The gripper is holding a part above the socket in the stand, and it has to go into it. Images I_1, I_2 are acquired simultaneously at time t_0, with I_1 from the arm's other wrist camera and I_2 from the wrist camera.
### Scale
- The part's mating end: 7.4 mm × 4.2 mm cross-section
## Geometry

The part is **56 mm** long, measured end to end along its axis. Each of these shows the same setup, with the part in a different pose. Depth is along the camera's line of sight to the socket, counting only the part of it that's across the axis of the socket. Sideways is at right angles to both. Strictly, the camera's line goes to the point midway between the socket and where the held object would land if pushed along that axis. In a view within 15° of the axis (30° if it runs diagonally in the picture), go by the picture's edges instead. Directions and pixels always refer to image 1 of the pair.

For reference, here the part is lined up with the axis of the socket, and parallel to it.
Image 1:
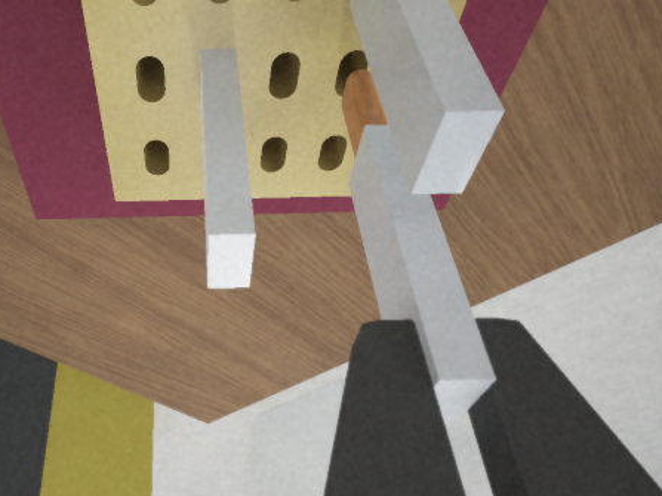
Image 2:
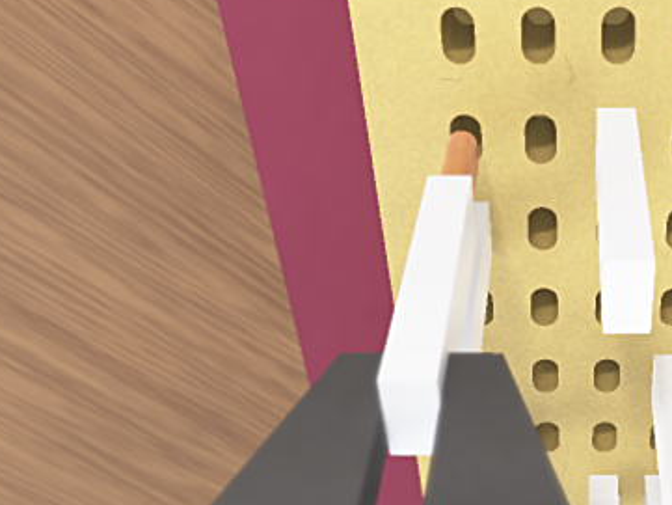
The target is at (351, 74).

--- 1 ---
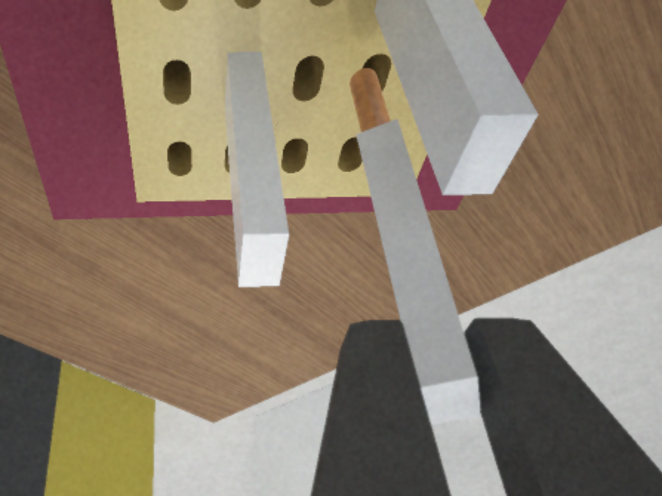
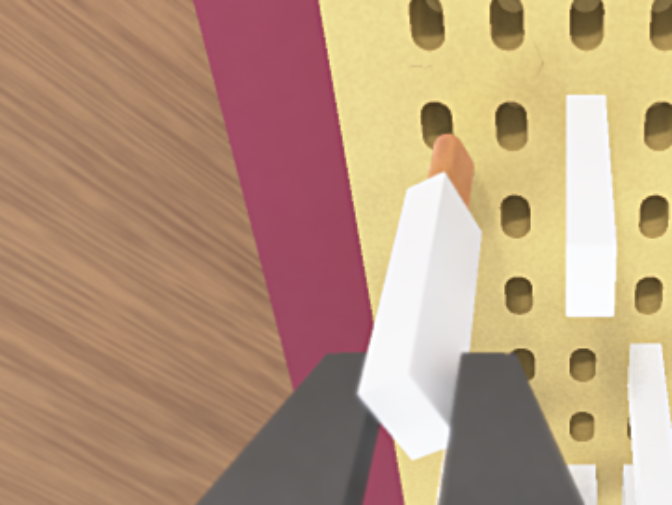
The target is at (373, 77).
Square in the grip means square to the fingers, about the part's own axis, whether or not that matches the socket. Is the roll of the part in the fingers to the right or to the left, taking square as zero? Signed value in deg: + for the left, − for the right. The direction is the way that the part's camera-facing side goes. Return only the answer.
+25
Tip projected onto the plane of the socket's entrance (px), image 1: (358, 67)

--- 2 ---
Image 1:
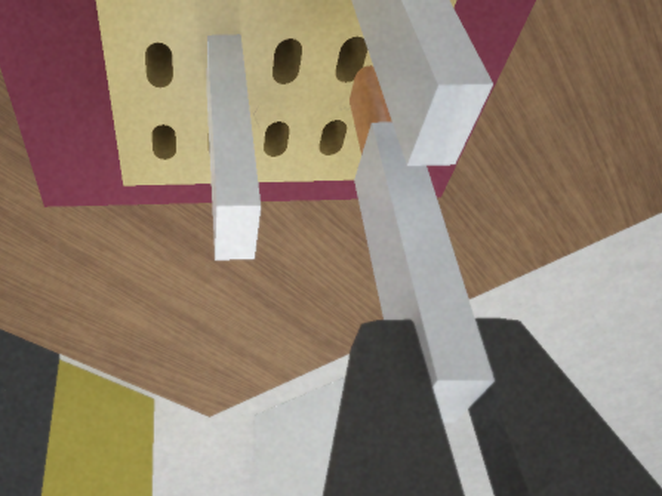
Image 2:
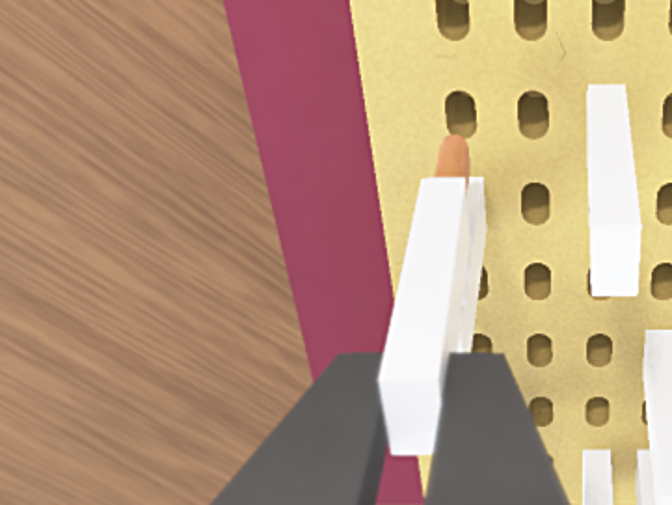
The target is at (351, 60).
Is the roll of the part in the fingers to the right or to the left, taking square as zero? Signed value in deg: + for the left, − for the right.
0
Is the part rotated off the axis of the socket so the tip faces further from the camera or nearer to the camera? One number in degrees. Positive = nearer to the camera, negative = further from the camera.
0
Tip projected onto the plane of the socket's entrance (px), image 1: (353, 50)

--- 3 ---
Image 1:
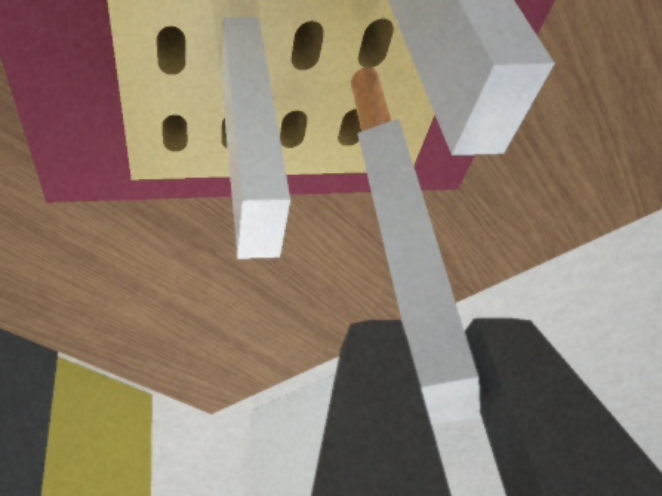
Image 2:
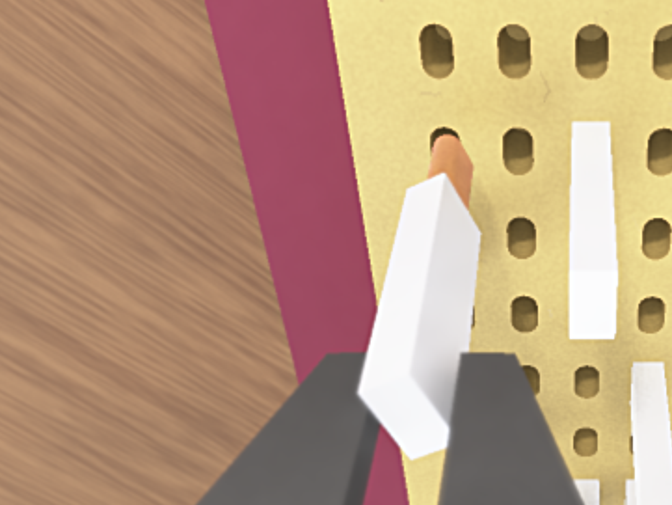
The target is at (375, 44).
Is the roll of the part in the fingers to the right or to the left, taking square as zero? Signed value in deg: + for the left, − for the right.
+24
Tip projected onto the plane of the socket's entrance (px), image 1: (357, 61)

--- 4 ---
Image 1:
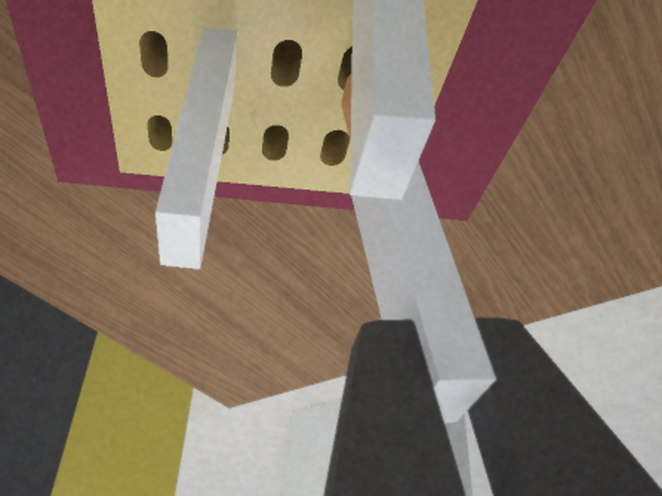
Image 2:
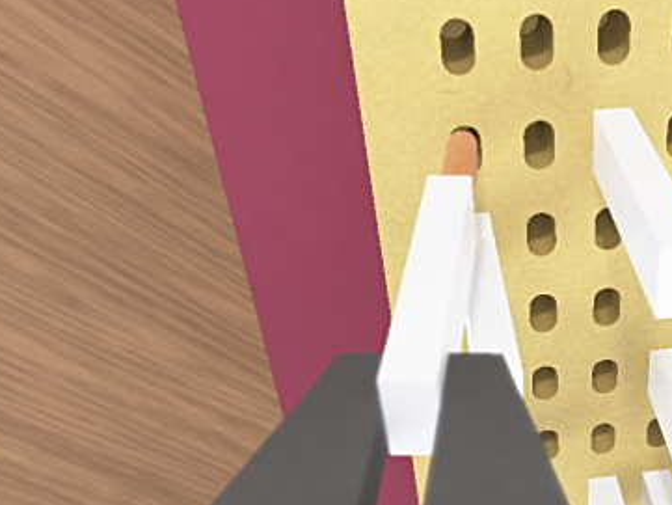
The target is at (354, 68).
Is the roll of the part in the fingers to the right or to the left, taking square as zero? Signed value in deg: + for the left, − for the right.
0
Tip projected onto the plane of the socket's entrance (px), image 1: (356, 76)

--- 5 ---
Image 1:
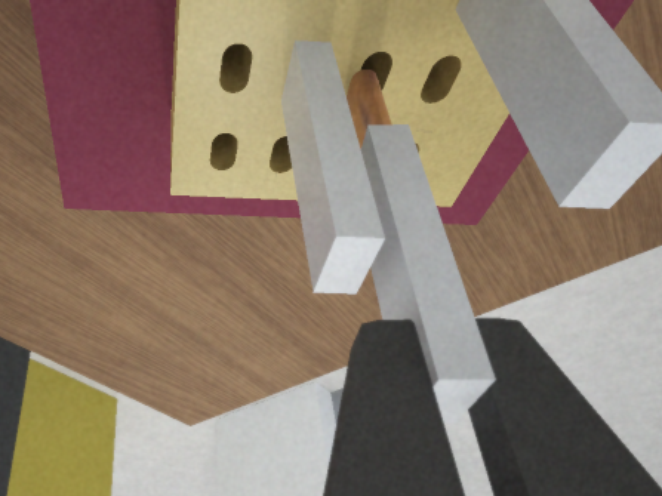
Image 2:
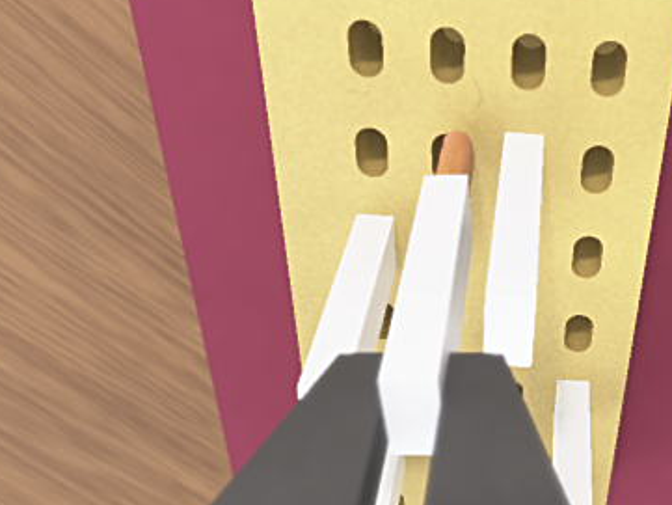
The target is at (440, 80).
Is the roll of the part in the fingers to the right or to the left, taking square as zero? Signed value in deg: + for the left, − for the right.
0
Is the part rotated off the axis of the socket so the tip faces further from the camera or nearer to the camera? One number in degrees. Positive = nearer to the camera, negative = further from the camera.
0
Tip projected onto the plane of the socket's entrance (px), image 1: (358, 86)
